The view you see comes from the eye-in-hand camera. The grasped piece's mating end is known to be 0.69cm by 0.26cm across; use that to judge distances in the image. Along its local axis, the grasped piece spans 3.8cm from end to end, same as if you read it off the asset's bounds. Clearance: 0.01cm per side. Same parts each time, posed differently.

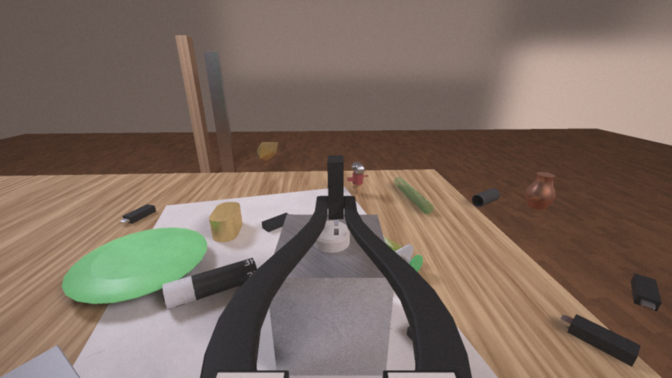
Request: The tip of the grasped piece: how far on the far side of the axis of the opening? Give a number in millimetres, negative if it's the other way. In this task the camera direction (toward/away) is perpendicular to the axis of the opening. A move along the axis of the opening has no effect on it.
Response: 0.0

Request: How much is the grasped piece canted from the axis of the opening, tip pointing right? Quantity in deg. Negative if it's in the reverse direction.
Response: 1

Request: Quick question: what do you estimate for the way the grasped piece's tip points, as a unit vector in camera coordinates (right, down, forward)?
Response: [0.01, 0.92, 0.39]

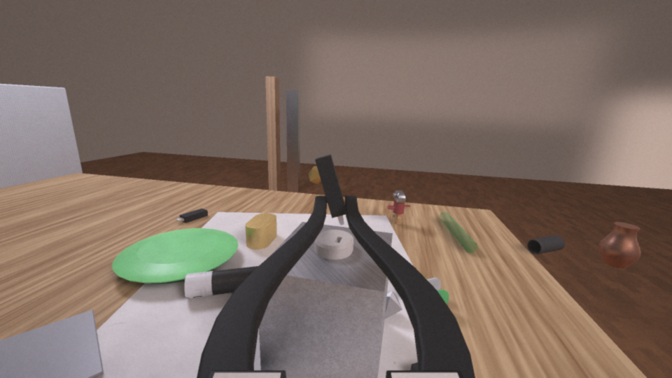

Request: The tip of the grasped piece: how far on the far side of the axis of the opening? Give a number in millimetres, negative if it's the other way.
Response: 0.9

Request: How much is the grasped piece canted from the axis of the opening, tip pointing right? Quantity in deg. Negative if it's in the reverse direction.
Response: 18

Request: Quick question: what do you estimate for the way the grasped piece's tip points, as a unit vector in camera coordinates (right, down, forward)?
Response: [0.27, 0.95, 0.16]

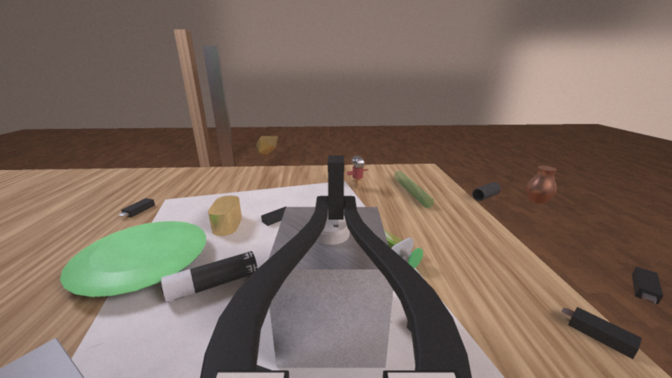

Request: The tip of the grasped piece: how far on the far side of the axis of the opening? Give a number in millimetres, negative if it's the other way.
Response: 0.0

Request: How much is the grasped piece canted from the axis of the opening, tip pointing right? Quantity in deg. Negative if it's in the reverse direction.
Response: 0

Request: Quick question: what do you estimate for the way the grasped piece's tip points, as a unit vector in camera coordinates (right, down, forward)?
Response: [0.00, 0.92, 0.40]

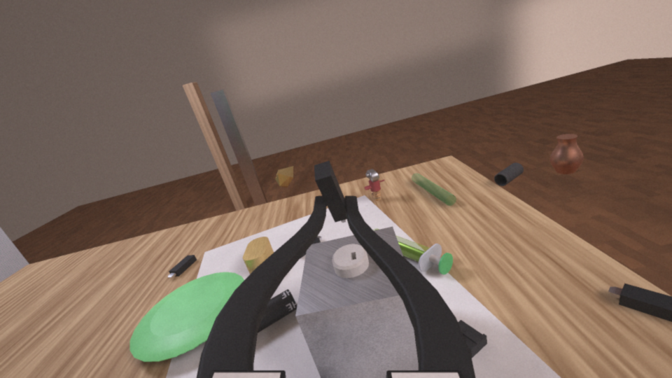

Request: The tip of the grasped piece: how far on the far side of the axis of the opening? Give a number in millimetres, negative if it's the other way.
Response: 4.3

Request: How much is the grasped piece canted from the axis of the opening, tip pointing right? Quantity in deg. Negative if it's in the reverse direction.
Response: 6

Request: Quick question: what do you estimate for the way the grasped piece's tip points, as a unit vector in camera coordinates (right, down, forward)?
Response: [0.30, 0.70, 0.65]

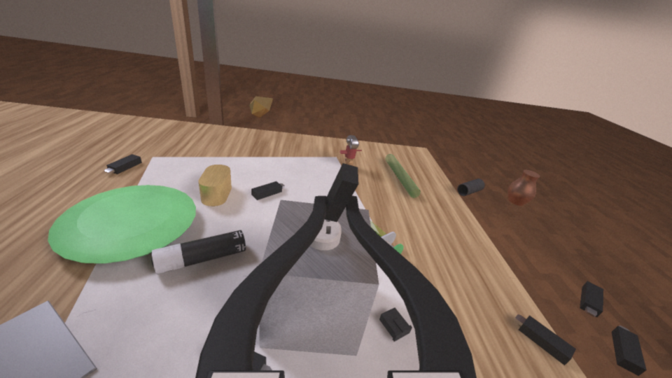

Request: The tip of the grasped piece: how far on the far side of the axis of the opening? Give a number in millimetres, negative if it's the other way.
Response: 1.1

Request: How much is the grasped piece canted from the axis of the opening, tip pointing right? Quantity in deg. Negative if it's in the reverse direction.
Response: -12

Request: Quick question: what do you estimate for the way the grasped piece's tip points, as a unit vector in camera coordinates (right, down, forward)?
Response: [-0.32, 0.65, 0.69]

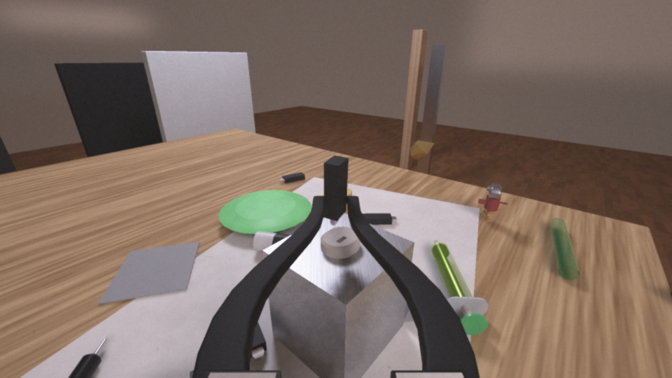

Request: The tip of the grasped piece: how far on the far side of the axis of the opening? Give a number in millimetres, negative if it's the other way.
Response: 1.7

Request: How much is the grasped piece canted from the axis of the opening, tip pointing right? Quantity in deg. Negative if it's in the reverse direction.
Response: -1

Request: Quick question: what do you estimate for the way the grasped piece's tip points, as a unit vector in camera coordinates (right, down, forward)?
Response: [-0.02, 0.89, 0.45]

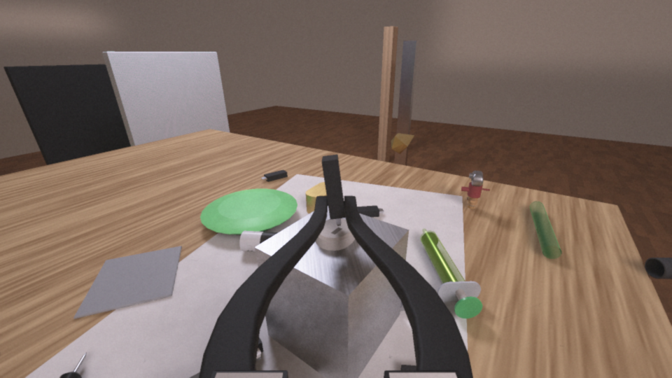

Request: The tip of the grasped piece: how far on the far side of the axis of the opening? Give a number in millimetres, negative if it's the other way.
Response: 1.5

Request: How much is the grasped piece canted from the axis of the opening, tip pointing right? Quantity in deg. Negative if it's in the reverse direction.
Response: 7

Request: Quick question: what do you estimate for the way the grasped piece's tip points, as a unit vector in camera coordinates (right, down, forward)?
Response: [0.13, 0.94, 0.32]
